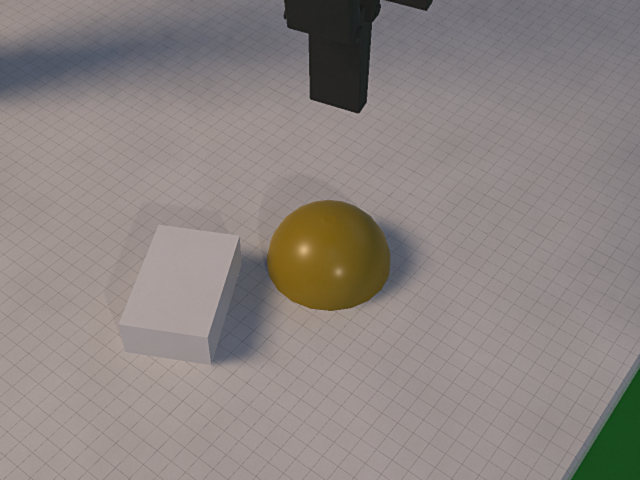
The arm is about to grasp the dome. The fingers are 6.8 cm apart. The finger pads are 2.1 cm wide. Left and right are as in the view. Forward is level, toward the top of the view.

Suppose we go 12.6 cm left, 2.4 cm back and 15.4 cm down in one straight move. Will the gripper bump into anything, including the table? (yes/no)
yes
